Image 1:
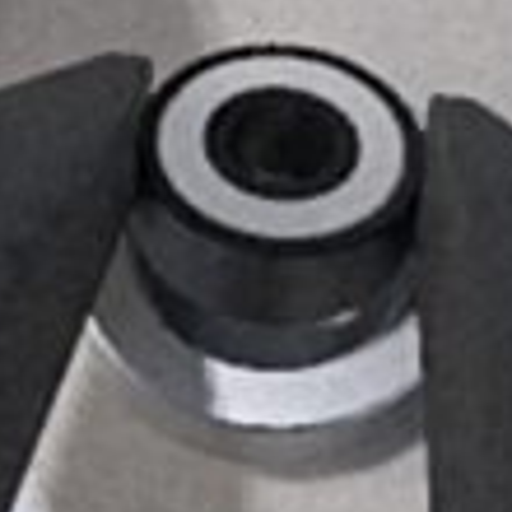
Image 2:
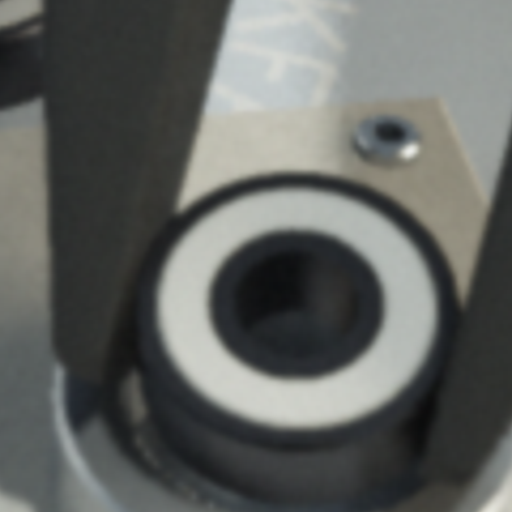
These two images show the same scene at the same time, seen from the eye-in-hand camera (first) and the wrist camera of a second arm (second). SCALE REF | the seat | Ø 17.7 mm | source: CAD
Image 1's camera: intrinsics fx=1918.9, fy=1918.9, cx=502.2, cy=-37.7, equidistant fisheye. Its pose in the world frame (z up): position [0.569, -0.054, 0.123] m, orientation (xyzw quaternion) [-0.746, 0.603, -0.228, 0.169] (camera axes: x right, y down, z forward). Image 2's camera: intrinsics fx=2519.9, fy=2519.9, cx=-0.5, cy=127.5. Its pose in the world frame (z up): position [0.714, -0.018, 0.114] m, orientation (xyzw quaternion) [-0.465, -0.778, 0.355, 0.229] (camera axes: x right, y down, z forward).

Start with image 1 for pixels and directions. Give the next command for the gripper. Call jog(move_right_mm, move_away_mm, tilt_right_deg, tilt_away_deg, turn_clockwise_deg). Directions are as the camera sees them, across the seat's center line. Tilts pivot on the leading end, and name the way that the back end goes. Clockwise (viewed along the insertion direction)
jog(0.0, 0.0, -1, -17, 0)
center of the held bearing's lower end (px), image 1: (274, 213)
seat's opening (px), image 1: (273, 232)
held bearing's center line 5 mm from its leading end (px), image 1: (280, 159)
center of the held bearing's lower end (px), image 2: (294, 363)
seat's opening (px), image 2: (288, 398)
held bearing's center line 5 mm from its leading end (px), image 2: (295, 318)
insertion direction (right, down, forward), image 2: [-0.03, 0.77, 0.64]
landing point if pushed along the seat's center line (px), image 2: (289, 398)
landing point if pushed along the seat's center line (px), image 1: (273, 232)
